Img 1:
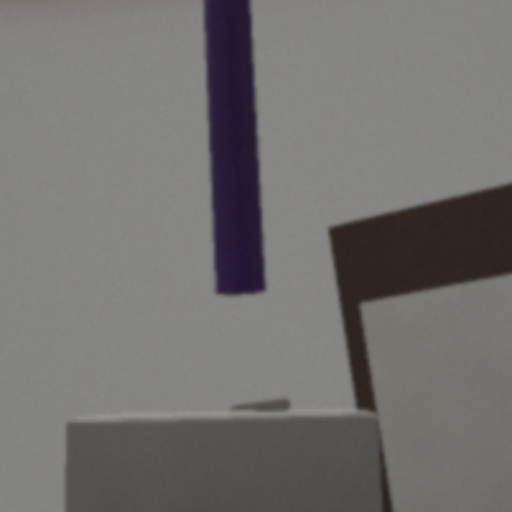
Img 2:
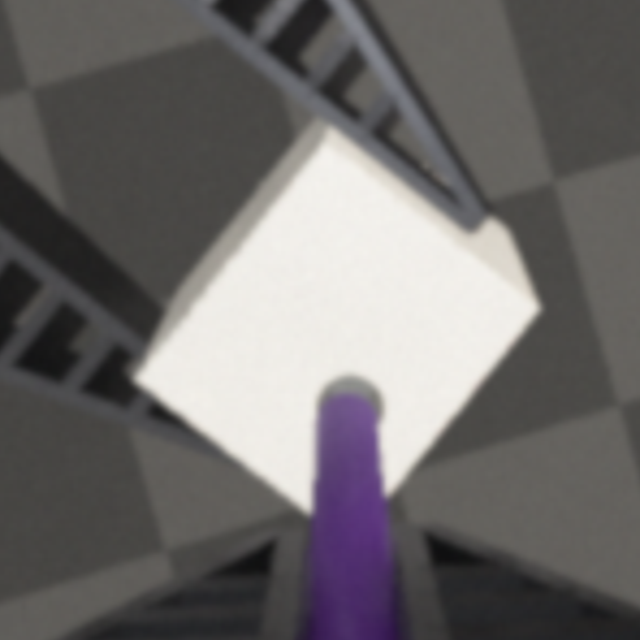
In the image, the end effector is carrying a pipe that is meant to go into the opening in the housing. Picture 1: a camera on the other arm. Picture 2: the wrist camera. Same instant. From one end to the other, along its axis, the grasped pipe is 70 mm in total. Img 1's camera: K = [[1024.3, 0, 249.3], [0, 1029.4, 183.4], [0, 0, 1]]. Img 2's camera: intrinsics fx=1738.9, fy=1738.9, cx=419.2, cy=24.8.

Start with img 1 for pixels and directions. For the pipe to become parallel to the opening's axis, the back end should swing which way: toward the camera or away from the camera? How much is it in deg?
1 degree toward
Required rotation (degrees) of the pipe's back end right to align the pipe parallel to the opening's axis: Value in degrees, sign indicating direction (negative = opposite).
2
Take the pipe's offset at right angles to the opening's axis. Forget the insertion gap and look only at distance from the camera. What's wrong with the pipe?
Too close to the camera.
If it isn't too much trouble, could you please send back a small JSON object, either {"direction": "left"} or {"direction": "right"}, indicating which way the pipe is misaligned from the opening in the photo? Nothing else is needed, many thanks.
{"direction": "left"}
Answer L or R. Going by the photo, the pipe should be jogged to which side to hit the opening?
R
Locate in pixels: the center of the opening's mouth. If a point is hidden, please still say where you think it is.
[259, 411]
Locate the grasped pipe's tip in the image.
[240, 292]
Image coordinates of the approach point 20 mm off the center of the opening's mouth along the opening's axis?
[255, 253]
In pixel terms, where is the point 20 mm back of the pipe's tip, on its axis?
[233, 139]
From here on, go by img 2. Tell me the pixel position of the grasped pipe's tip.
[346, 424]
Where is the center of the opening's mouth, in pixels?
[350, 408]
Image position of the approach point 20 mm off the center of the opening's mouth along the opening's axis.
[347, 468]
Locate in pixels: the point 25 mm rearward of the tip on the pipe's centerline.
[349, 507]
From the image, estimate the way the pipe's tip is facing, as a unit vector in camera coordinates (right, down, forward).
[-0.05, -0.05, 1.00]
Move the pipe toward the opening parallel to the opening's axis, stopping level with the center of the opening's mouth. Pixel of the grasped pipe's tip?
[348, 383]
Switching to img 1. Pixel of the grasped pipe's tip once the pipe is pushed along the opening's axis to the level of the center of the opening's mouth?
[243, 412]
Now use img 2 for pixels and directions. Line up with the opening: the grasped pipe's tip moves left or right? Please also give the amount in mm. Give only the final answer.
0.3 mm right
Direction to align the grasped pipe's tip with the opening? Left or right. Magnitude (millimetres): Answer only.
0.3 mm right
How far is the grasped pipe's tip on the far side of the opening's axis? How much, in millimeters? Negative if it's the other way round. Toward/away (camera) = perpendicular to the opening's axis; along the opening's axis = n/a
-2.7
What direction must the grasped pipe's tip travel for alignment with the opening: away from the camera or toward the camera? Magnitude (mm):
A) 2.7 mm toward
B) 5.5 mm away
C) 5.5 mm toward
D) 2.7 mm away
D
